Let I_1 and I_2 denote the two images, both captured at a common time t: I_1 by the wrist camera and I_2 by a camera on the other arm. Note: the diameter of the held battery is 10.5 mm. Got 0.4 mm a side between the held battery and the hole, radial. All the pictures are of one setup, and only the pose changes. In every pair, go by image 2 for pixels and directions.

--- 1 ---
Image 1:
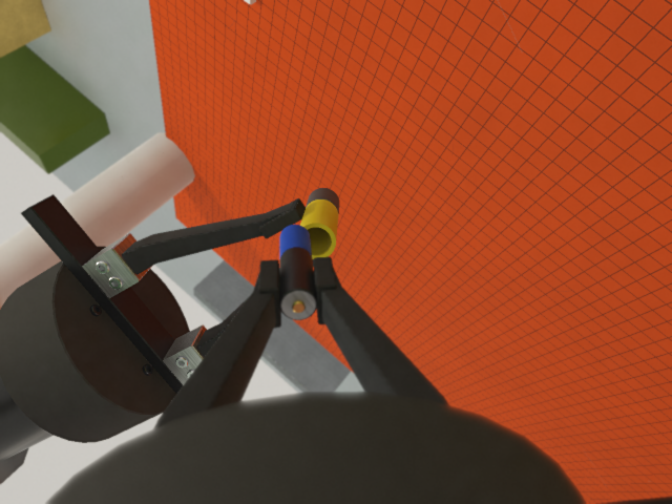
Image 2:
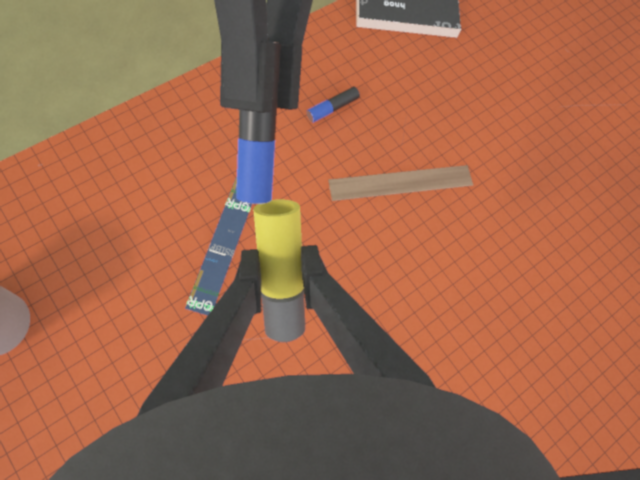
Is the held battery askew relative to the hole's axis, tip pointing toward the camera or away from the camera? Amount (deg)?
Toward, 4°
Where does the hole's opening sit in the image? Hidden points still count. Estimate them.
(276, 207)
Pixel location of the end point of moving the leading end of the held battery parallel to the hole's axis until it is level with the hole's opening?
(255, 214)

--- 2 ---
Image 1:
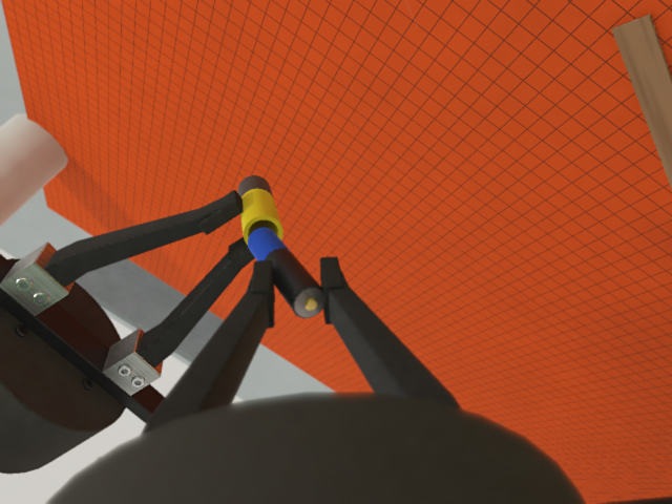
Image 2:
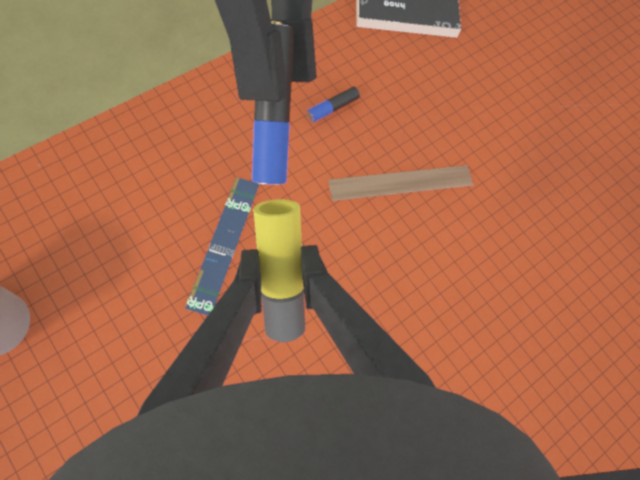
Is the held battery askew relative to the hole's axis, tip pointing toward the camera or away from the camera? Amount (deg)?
Toward, 11°
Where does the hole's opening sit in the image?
(276, 207)
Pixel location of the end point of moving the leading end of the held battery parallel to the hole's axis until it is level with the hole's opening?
(271, 208)

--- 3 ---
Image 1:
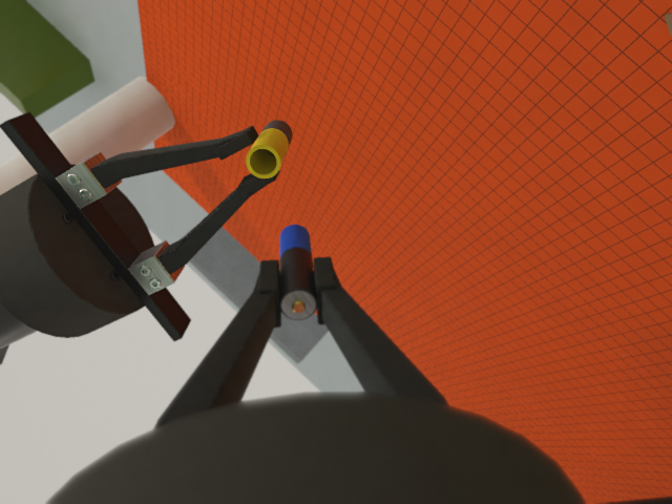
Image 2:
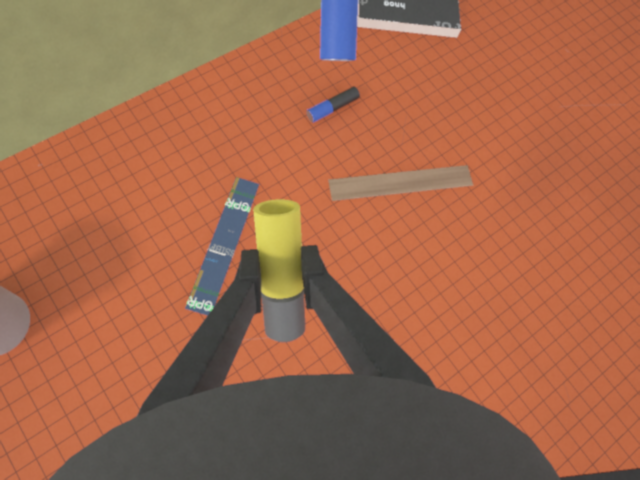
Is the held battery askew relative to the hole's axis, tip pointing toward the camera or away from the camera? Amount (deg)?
Toward, 7°
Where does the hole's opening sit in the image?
(276, 207)
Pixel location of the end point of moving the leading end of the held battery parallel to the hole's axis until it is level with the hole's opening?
(339, 194)

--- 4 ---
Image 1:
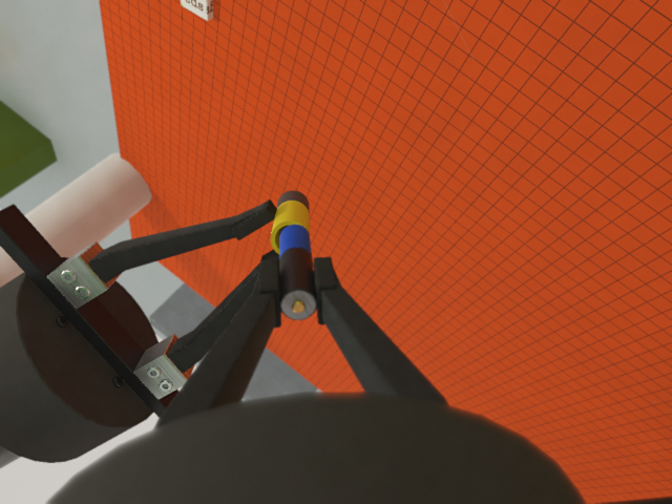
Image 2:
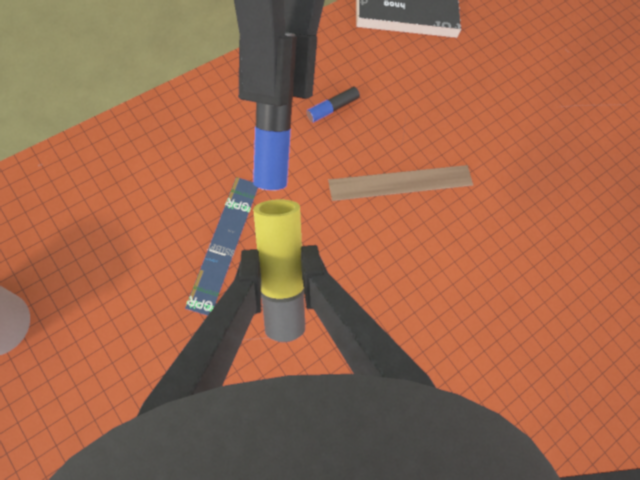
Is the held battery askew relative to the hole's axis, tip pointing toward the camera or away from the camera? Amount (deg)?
Away, 1°
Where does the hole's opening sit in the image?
(276, 207)
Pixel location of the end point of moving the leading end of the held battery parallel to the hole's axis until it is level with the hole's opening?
(271, 204)

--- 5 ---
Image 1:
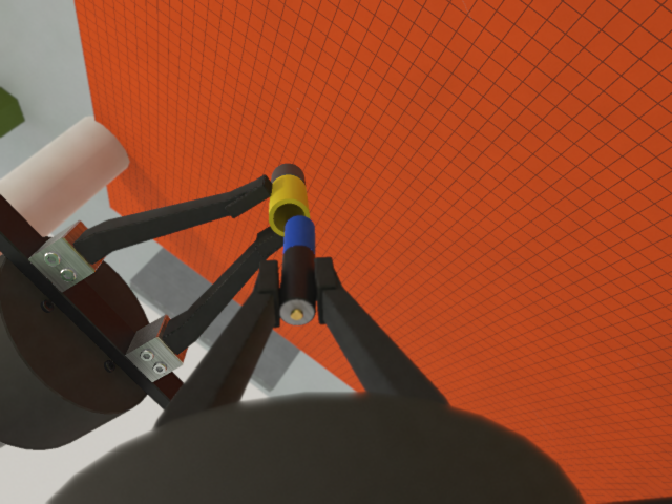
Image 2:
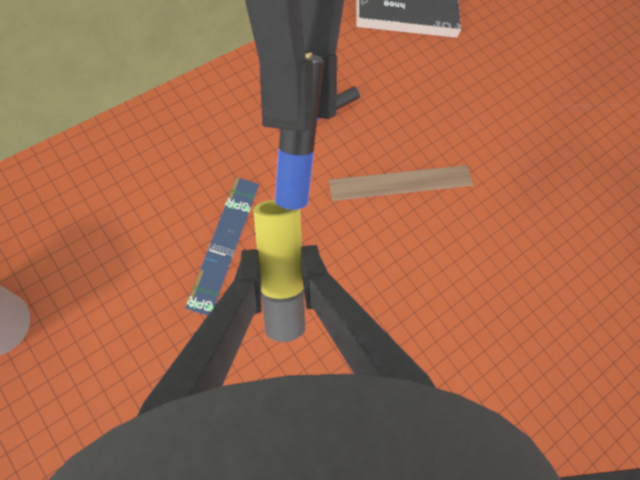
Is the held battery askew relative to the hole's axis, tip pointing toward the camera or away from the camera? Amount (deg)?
Away, 8°
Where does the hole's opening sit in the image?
(276, 207)
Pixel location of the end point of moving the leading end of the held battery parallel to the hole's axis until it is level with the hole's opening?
(291, 205)
